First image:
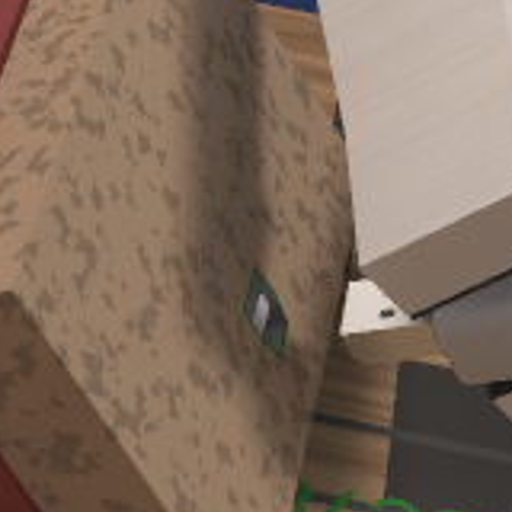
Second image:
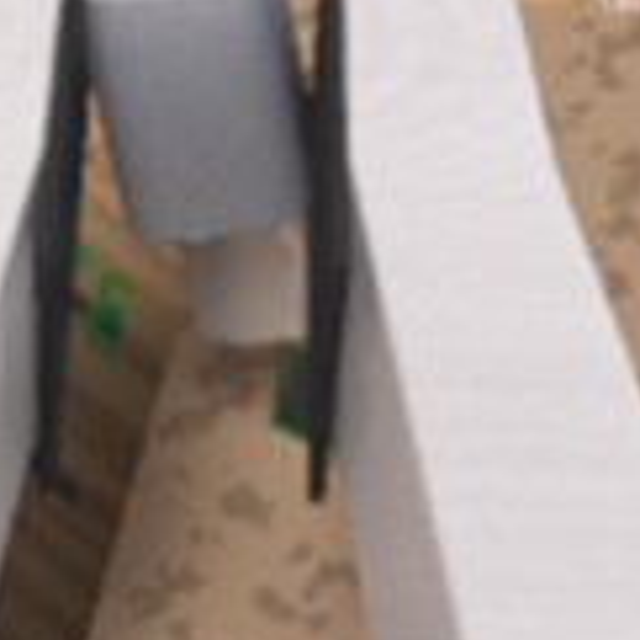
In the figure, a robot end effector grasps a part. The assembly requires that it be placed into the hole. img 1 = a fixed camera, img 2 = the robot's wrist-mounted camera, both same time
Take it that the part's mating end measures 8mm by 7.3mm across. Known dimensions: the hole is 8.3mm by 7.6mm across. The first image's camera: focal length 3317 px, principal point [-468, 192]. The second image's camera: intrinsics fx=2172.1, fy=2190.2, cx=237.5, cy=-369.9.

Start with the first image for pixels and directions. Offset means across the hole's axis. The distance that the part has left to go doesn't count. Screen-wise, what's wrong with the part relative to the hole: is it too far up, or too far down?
It's too far down on the screen.

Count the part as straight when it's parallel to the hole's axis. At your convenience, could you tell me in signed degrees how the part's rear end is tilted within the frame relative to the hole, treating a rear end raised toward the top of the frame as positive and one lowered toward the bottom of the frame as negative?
-9°

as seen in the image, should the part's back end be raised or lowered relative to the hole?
it should be raised.

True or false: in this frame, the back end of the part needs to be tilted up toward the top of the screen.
True

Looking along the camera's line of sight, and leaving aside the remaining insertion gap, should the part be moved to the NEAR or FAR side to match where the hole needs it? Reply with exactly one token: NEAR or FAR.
NEAR

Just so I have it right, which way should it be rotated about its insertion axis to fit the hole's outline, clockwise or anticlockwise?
Clockwise

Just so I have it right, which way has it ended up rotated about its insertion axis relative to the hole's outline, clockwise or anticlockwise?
Anticlockwise

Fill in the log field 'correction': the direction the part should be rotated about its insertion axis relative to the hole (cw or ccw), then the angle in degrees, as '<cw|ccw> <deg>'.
cw 11
